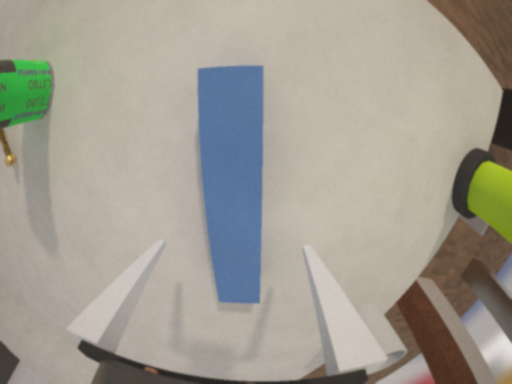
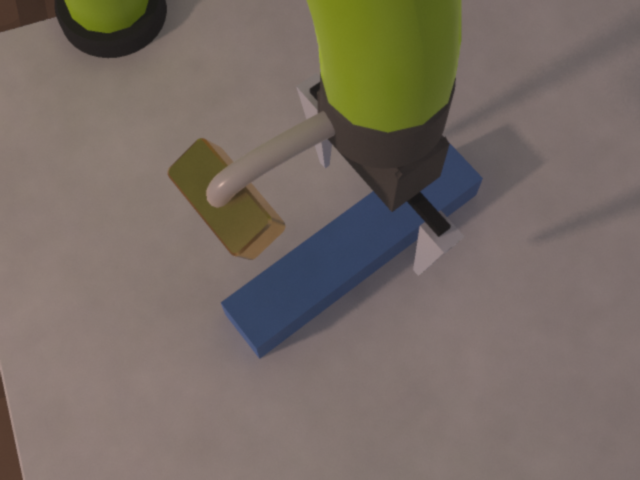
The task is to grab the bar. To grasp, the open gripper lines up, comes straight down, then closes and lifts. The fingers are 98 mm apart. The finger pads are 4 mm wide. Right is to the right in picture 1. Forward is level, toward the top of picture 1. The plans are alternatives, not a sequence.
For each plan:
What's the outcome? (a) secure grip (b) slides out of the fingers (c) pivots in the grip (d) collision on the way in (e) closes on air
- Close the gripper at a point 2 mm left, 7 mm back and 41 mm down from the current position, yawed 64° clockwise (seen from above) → d
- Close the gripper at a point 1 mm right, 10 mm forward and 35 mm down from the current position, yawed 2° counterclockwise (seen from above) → a
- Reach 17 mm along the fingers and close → e
